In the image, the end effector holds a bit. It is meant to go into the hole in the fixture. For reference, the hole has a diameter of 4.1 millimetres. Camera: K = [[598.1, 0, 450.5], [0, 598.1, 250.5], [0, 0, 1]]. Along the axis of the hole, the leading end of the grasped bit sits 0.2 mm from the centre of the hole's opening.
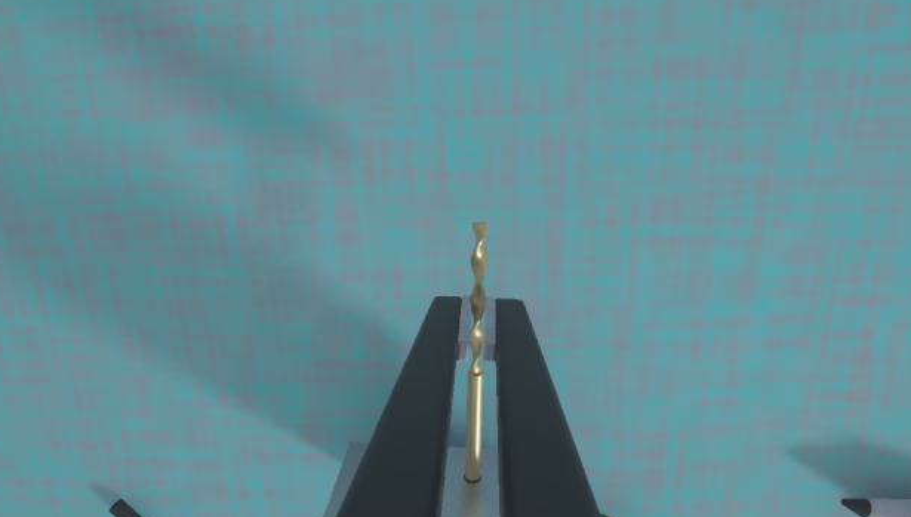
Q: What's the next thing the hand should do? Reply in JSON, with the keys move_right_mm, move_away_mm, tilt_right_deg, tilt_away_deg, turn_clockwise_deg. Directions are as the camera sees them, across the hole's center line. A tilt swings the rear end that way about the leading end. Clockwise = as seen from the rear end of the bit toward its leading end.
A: {"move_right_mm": 0.0, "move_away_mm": 0.0, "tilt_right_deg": 0, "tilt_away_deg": 0, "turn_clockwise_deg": 0}
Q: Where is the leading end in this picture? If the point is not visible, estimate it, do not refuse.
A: (472, 476)
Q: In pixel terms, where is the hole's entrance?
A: (472, 477)
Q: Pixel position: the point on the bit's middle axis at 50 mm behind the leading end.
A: (478, 281)
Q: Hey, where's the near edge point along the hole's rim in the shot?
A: (472, 483)
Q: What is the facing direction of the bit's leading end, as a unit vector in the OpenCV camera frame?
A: [-0.01, 0.96, 0.29]
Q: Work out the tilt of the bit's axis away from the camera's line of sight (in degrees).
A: 53°
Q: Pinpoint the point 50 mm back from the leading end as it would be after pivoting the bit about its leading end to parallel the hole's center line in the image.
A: (479, 281)
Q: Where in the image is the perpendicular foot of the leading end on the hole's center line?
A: (472, 476)
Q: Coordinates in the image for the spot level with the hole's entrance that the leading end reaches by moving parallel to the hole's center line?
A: (472, 477)
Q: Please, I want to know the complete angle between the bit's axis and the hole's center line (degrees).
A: 0°
